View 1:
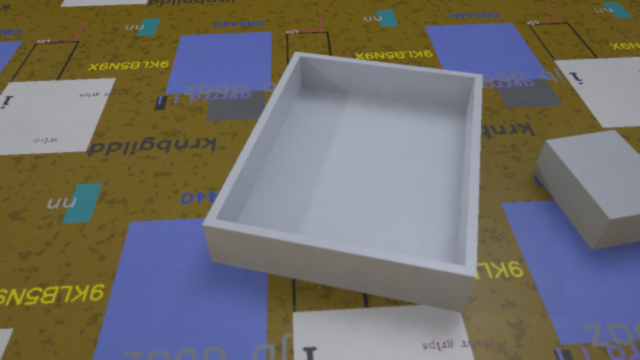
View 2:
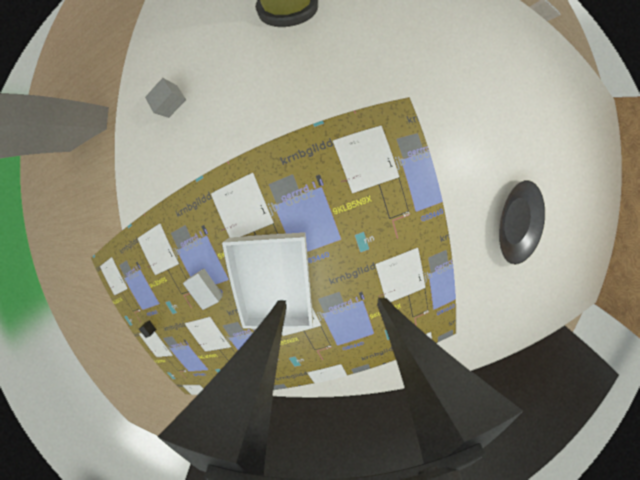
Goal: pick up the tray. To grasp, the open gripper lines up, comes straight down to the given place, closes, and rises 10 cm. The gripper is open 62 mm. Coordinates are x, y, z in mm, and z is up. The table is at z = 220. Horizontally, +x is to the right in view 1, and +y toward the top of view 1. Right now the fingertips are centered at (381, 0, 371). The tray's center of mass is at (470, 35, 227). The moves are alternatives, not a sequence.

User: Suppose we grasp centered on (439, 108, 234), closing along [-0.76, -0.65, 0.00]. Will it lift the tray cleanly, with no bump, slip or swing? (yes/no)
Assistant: no

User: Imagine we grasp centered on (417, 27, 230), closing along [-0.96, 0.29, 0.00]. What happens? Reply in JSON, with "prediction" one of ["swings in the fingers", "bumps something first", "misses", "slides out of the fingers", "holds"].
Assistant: {"prediction": "holds"}

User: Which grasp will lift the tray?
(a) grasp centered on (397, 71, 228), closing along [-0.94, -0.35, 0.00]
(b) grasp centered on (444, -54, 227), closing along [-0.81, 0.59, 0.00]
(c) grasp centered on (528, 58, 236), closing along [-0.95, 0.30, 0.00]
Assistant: (c)

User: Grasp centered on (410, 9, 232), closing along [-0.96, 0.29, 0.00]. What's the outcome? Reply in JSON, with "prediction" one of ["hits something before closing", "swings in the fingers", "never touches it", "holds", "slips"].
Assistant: {"prediction": "holds"}

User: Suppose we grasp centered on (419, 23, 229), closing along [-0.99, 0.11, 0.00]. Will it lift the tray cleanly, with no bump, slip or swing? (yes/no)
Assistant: yes

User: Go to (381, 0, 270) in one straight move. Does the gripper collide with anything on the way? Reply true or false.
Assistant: false

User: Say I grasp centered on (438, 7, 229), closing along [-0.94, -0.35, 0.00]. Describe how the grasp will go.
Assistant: A finger hits the tray on the way in.

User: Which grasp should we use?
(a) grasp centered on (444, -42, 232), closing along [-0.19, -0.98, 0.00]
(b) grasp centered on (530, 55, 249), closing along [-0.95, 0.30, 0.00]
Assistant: (a)

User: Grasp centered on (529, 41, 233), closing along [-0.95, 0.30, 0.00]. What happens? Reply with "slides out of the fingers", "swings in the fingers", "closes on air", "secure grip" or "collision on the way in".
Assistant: collision on the way in
